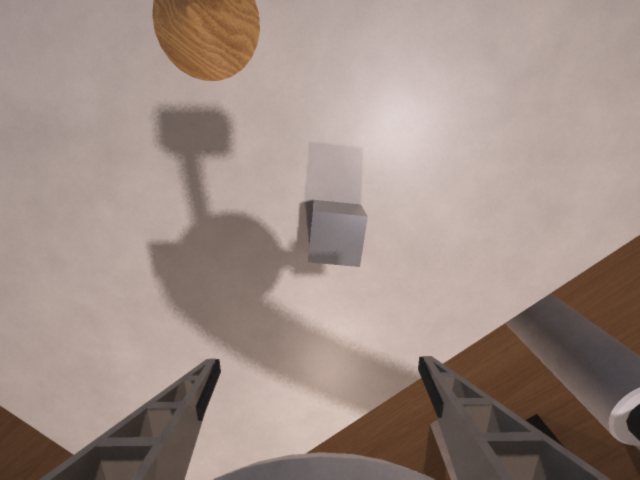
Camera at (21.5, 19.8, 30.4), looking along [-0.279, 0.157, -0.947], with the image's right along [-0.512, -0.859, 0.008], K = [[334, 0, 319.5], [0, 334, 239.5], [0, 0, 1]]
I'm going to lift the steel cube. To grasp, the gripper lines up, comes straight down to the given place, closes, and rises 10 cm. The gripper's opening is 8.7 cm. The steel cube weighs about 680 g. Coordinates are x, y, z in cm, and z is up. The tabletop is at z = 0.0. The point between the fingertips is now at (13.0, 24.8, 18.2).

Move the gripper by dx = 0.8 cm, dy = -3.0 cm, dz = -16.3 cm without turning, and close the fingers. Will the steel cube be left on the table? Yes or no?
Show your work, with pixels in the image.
Open fingertips: (294, 219) and (392, 218)
Their height above the table: 1.9 cm
Way in: clear.
The fingers overlap it by 2.5 cm from their tips.
Width at the pads: 4.5 cm
Once gripped, the pads press on it about 10° from head-on.
Weight: about 680 g
Center of mass: (335, 231), 1.1 cm horizontally from the middle of where it's gripped
The pads can hold that.
Answer: No
